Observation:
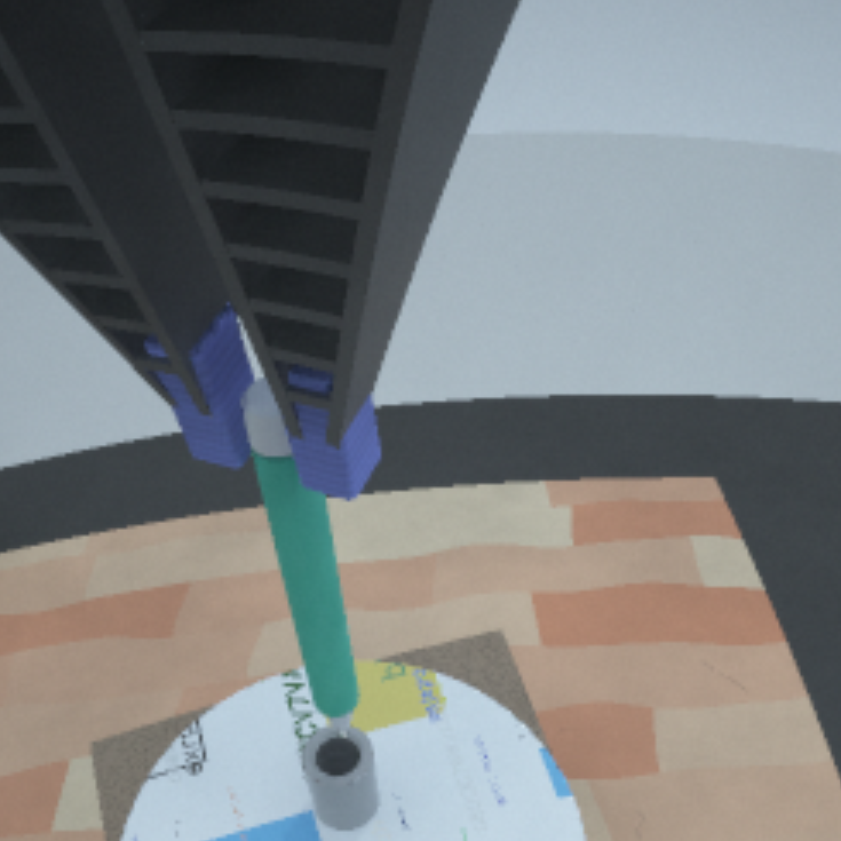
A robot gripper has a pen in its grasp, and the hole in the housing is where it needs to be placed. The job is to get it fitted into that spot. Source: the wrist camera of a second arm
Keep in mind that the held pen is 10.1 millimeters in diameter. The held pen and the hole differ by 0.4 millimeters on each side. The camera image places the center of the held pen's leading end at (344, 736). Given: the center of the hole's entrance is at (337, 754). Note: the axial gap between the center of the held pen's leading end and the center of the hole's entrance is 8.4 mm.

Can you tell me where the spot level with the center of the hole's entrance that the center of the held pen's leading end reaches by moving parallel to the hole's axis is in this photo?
(347, 753)
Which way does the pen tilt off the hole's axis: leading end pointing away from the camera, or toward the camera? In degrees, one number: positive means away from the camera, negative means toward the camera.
-1
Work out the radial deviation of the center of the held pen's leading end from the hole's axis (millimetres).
2.6 mm
